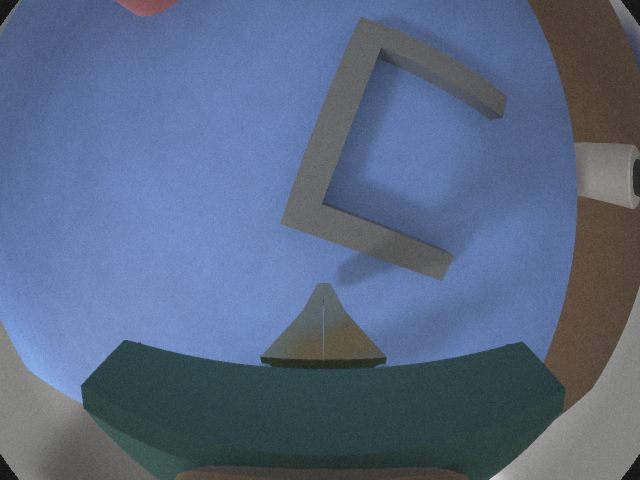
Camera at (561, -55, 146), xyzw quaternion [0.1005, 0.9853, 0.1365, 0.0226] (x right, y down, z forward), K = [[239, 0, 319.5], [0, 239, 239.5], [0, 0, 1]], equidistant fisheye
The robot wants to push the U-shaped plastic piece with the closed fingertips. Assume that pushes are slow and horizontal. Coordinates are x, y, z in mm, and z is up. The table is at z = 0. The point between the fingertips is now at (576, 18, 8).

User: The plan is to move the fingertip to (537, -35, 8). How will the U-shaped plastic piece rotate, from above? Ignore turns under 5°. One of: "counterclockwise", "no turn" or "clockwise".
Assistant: no turn
